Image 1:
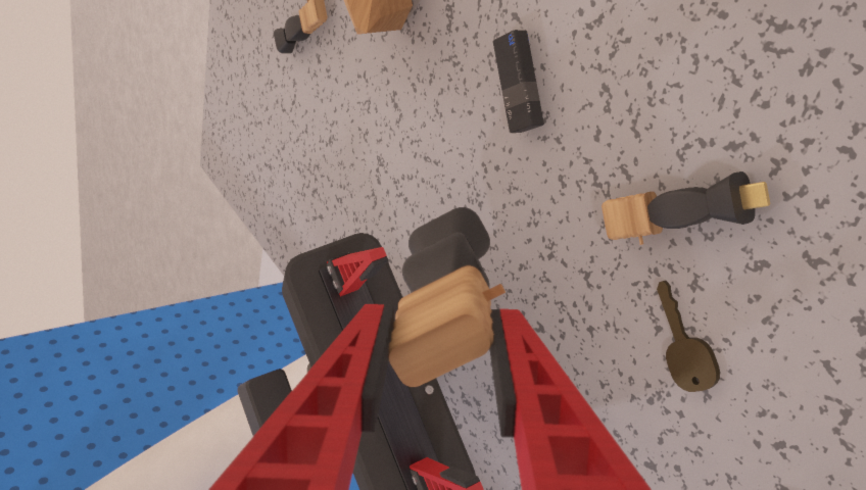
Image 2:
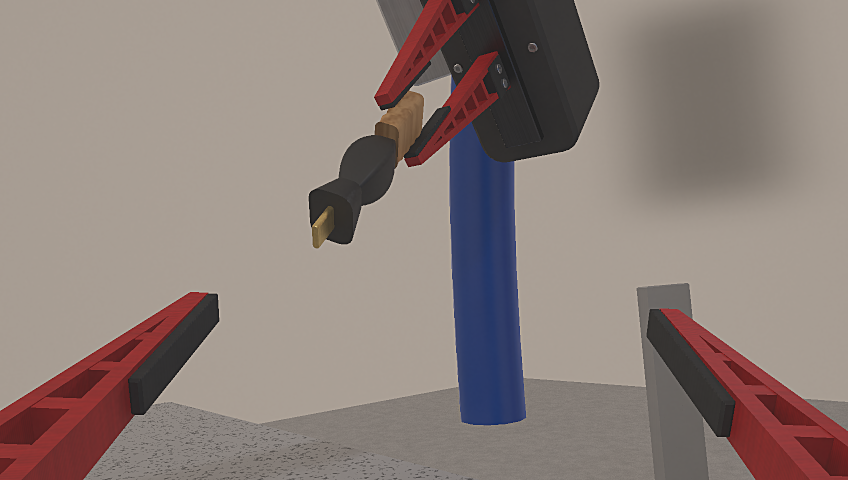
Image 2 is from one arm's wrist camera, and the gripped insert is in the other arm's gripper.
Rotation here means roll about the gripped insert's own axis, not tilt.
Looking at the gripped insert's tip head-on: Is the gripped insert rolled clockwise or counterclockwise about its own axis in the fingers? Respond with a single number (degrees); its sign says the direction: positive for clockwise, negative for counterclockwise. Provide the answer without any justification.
30

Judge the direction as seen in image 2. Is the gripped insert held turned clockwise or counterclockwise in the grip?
clockwise

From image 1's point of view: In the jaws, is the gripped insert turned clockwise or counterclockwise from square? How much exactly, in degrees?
30 degrees counterclockwise
